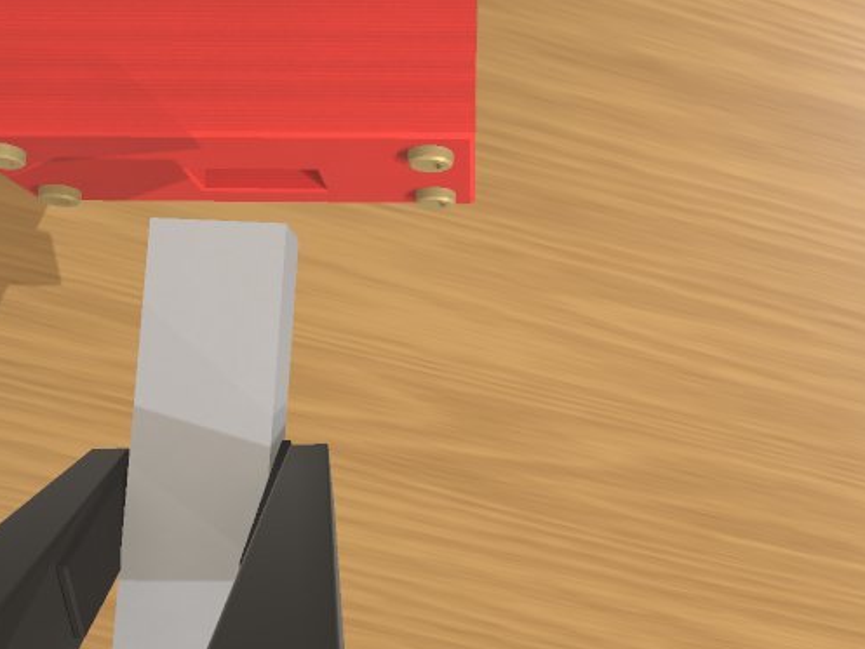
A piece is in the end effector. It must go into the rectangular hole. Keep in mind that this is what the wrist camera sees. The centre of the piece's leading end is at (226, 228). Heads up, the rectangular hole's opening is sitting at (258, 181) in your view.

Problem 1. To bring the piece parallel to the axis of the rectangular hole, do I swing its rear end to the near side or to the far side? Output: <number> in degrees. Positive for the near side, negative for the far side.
1
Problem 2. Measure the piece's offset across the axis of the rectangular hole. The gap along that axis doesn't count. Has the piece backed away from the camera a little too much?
No
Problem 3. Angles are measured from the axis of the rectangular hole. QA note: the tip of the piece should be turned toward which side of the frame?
Left
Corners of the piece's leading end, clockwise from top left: (150, 217), (286, 223), (298, 239), (171, 234)
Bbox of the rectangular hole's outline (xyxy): [184, 169, 326, 191]
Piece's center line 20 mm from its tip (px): (213, 403)
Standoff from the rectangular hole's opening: 0.012 m
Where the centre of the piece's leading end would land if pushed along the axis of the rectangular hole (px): (231, 128)
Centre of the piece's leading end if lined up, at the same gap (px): (254, 266)
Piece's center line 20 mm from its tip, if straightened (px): (219, 404)
